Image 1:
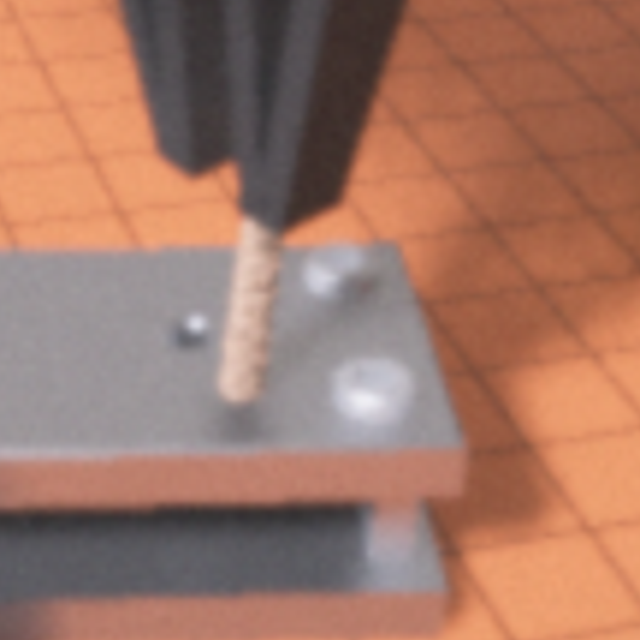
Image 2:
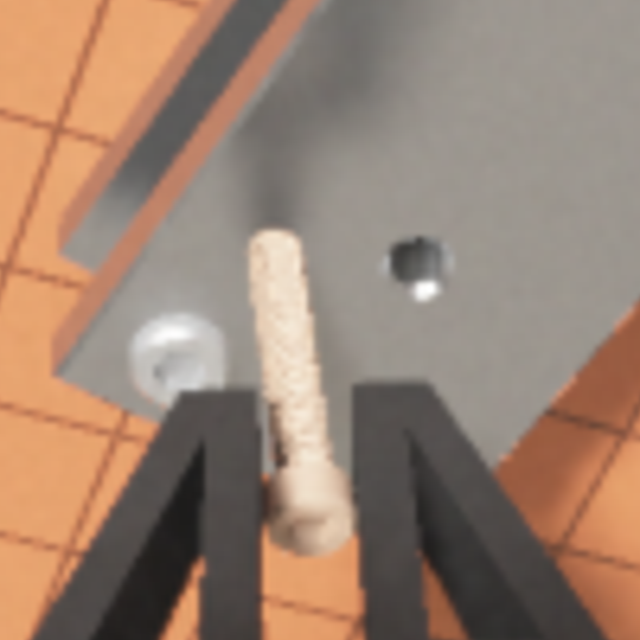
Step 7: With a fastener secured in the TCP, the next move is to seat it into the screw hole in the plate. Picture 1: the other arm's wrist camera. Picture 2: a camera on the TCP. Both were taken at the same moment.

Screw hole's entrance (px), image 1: (189, 334)
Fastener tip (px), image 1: (241, 391)
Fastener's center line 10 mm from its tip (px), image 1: (259, 259)
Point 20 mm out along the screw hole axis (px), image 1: (200, 80)
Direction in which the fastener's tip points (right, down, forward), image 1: [-0.10, 0.88, 0.47]
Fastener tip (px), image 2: (273, 248)
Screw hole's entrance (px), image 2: (418, 266)
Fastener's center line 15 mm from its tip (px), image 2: (300, 445)
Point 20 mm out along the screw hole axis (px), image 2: (458, 499)
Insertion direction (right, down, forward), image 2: [-0.04, -0.55, 0.84]
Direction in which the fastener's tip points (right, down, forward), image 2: [-0.09, -0.65, 0.76]
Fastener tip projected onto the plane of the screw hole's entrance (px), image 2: (273, 245)
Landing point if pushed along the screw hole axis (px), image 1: (240, 395)

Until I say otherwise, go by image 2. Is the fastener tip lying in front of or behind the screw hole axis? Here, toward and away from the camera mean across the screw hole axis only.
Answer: In front

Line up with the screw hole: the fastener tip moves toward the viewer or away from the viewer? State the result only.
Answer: Away

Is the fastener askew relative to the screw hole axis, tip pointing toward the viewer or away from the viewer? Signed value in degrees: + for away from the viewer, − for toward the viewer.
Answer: -8

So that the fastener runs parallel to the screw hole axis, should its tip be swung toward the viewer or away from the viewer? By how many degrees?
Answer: 8° away

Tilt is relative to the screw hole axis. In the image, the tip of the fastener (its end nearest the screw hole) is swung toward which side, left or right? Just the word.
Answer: left

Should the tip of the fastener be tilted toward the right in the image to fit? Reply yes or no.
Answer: yes

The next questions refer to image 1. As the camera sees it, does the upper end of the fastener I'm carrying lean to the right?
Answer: Yes

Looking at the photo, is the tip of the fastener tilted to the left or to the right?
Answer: To the left.
